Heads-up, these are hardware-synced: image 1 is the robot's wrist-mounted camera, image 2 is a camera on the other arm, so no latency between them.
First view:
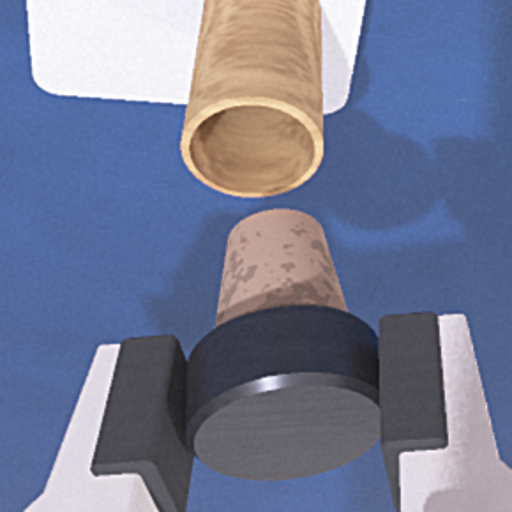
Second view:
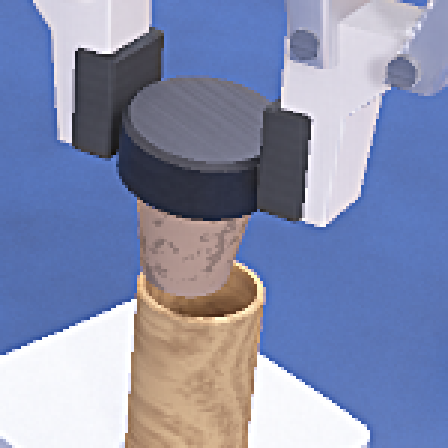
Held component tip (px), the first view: (276, 239)
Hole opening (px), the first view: (252, 150)
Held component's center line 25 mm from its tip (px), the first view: (288, 405)
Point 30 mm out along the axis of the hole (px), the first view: (239, 329)
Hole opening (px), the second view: (201, 285)
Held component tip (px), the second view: (184, 268)
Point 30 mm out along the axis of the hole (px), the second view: (216, 126)
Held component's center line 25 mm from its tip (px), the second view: (203, 139)
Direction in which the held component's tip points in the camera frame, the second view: [-0.09, 0.81, 0.59]
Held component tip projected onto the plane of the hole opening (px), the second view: (180, 315)
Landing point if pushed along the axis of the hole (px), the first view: (277, 192)

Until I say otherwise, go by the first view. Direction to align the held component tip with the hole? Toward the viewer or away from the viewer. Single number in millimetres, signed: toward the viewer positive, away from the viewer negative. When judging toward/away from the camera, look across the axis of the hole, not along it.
9

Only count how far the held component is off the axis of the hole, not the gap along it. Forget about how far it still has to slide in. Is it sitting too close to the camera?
No

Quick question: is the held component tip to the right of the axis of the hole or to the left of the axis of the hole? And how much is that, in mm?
Right, 4 mm

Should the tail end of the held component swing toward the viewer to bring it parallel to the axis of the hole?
Yes

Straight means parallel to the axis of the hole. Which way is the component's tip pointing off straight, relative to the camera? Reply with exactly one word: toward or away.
toward
